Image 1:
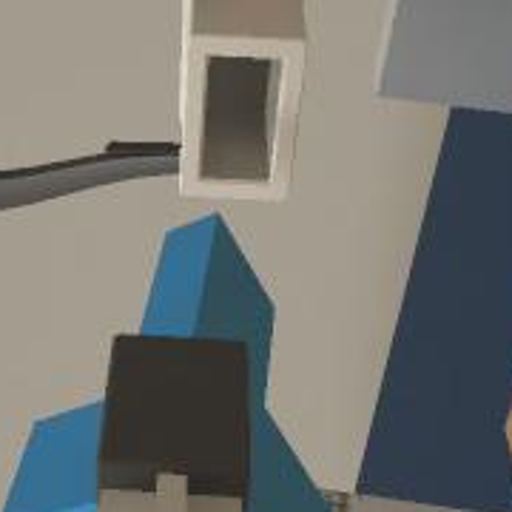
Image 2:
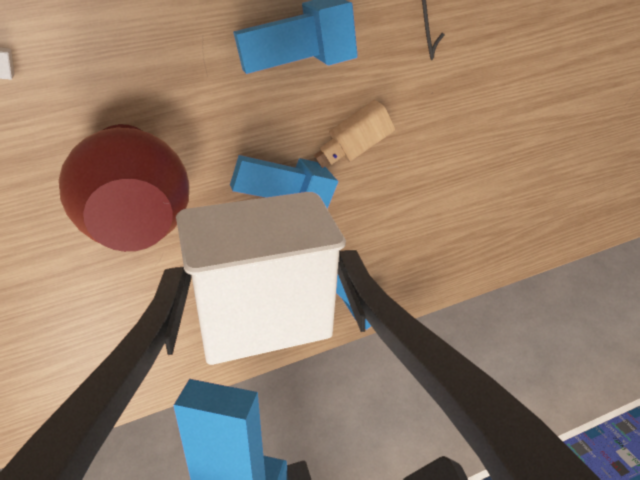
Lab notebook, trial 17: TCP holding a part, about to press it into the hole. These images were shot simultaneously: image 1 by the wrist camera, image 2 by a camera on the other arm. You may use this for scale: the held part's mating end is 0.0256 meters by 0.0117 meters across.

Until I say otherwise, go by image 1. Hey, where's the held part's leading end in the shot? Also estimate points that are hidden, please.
(221, 270)

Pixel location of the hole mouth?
(240, 122)

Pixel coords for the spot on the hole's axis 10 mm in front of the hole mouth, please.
(240, 145)

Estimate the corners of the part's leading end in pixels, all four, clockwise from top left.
(166, 232), (218, 211), (275, 307), (224, 324)

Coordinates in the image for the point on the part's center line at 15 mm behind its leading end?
(213, 316)

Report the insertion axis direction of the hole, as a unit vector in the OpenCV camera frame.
[0.07, -0.62, 0.78]

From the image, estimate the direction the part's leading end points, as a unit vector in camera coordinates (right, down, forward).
[0.17, -0.61, 0.77]

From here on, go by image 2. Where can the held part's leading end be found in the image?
(216, 398)

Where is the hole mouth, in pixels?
(263, 321)

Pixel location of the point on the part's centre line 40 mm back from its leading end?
(227, 468)

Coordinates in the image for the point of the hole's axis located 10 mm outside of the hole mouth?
(264, 342)

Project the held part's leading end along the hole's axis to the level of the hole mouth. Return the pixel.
(207, 340)

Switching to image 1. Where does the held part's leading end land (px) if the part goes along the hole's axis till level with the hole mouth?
(222, 193)

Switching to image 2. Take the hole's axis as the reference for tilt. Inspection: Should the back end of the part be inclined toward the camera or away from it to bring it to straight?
The back end should be inclined 6° away from the camera.

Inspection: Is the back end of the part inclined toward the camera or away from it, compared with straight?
The back end is inclined 6° toward the camera.

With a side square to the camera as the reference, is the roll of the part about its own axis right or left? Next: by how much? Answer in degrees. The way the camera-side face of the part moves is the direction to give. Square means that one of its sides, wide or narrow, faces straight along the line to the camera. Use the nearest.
left, 31 deg

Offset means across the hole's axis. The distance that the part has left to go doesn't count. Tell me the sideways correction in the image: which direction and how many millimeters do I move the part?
Right, 17.6 mm

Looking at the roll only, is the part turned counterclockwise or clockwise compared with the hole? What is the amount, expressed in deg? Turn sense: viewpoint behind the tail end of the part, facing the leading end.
counterclockwise, 31 deg

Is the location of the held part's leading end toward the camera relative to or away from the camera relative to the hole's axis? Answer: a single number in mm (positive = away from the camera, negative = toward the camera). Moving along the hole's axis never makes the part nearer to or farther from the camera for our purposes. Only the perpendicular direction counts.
-4.4

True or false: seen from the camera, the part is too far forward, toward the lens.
True

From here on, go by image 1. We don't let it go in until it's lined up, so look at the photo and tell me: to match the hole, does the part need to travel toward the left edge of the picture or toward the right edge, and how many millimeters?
Toward the right edge, 4.0 mm

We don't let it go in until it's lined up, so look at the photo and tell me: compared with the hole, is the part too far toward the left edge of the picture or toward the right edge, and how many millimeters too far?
Toward the left edge, 4.0 mm
